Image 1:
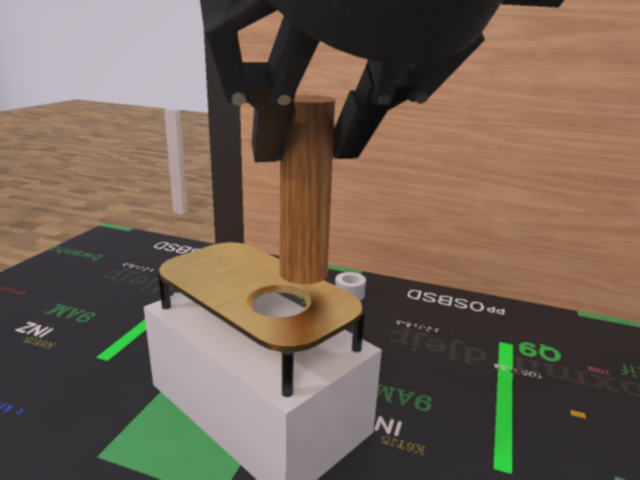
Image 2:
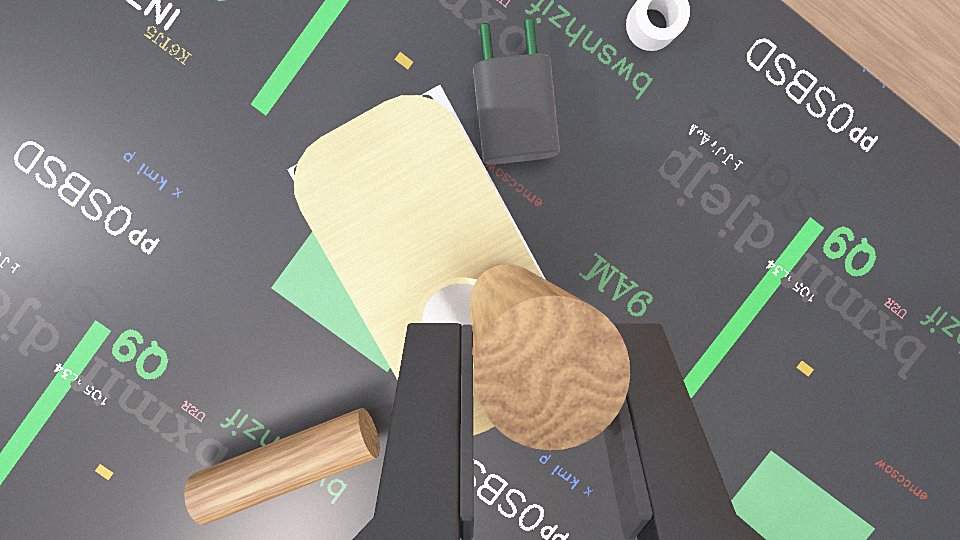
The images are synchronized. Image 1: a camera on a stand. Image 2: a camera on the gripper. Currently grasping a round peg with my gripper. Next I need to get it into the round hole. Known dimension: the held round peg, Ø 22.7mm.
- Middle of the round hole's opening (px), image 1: [279, 300]
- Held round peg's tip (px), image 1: [303, 273]
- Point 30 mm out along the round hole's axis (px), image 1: [279, 240]
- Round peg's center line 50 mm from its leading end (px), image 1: [306, 170]
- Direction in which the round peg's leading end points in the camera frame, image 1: [-0.04, 0.91, 0.41]
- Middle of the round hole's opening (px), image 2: [461, 323]
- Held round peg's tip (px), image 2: [507, 302]
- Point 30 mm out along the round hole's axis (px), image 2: [460, 343]
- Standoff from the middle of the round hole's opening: 8.3 mm
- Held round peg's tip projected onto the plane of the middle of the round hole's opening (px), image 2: [505, 298]
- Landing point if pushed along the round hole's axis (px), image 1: [303, 288]
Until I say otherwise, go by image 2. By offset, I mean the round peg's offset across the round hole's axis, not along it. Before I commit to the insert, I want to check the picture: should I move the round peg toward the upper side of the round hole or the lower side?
Move it toward the lower side in the picture.
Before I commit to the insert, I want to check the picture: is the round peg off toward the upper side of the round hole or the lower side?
It's off toward the upper side in the picture.
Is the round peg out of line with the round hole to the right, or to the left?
right
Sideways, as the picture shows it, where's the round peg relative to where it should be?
Too far right
